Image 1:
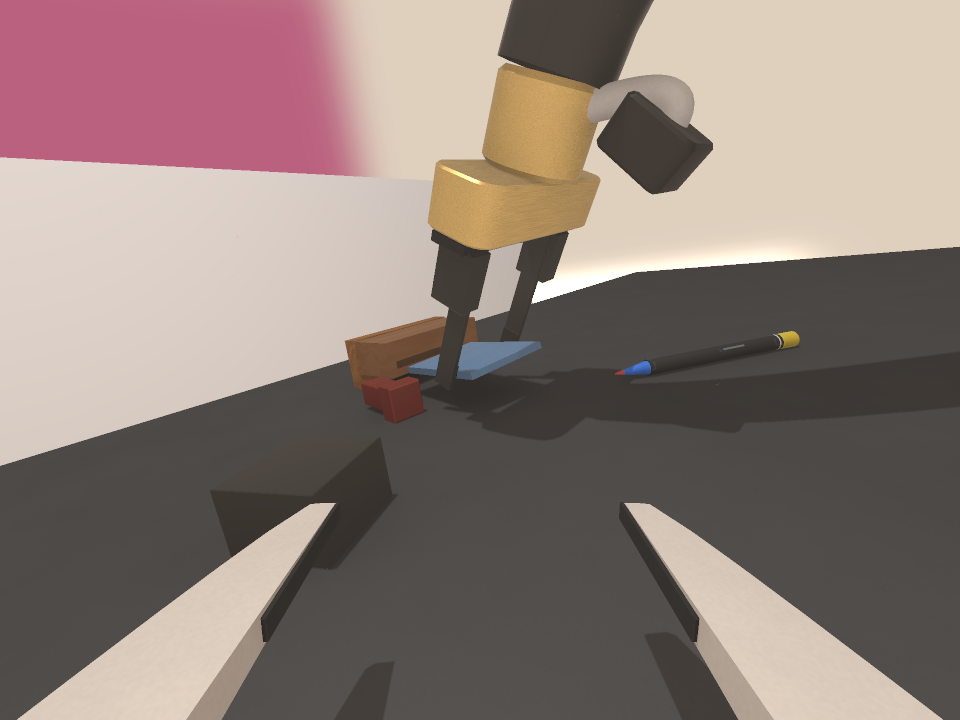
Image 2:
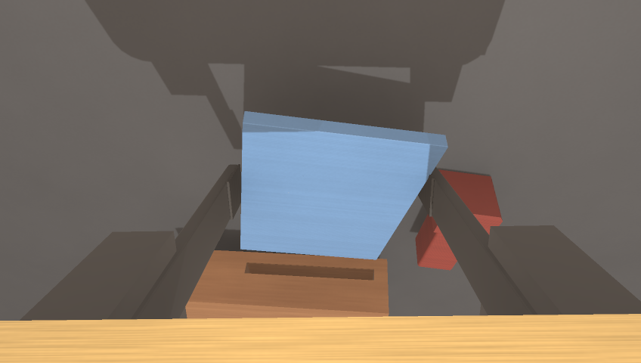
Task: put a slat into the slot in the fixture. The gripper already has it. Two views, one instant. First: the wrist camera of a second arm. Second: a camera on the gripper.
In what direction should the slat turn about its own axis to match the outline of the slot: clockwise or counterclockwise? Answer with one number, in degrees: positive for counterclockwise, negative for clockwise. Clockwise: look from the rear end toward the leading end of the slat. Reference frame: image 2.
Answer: -4.3
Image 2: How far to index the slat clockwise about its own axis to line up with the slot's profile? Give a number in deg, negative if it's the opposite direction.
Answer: 4.3
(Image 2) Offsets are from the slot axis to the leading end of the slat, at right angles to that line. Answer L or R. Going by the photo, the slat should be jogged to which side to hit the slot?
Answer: L
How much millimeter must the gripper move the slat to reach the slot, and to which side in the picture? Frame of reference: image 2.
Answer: 1.2 mm to the left
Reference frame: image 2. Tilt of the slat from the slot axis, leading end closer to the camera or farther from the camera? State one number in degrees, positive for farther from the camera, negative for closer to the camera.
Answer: 6.9
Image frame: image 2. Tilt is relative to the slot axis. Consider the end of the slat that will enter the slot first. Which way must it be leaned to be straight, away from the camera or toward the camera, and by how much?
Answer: Toward the camera, 6.9°
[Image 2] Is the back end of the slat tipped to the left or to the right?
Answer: right
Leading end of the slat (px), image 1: [441, 356]
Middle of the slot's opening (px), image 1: [426, 354]
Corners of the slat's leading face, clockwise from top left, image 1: [407, 367], [470, 342], [471, 347], [409, 373]
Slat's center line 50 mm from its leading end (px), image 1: [479, 358]
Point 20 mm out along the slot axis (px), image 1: [443, 356]
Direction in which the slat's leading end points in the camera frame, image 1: [-0.60, -0.03, 0.80]
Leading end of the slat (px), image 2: [309, 249]
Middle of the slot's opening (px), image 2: [309, 271]
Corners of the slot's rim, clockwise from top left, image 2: [246, 262], [374, 269], [374, 280], [244, 273]
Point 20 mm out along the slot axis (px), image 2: [307, 248]
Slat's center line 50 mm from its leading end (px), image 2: [329, 188]
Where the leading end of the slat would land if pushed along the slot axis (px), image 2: [311, 270]
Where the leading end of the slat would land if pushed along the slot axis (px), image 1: [425, 355]
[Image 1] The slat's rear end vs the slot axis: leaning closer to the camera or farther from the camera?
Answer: Closer
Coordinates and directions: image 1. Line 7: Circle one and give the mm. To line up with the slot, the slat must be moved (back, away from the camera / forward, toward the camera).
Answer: Back, away from the camera, 1.0 mm
